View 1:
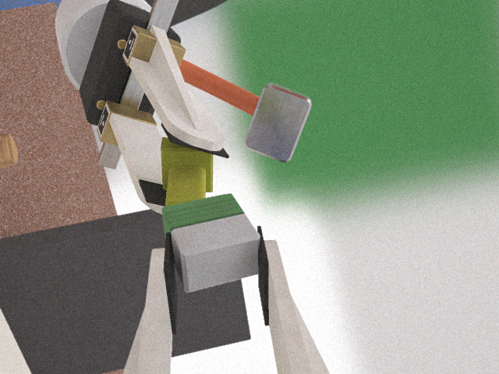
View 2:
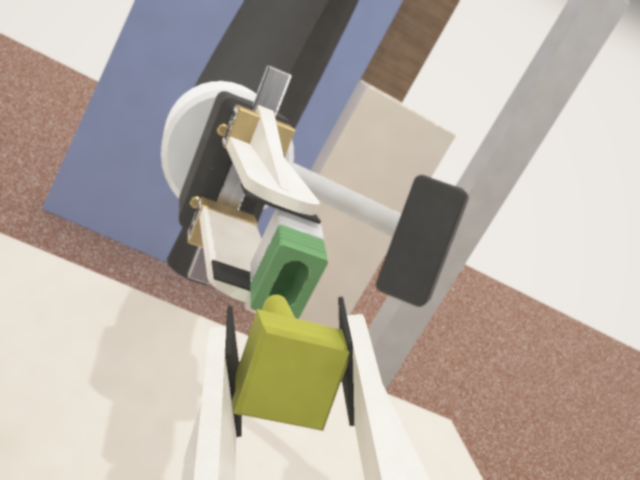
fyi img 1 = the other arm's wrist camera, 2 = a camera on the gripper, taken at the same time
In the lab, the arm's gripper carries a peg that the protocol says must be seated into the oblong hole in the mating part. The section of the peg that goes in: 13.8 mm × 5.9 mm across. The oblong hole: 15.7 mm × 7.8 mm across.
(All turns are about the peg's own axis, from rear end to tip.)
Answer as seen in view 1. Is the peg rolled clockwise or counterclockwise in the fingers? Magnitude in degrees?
counterclockwise, 22°
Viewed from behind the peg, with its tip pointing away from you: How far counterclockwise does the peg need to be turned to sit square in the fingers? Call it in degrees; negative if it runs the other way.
22
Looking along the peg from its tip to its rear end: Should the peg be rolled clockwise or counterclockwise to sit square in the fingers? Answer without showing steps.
clockwise
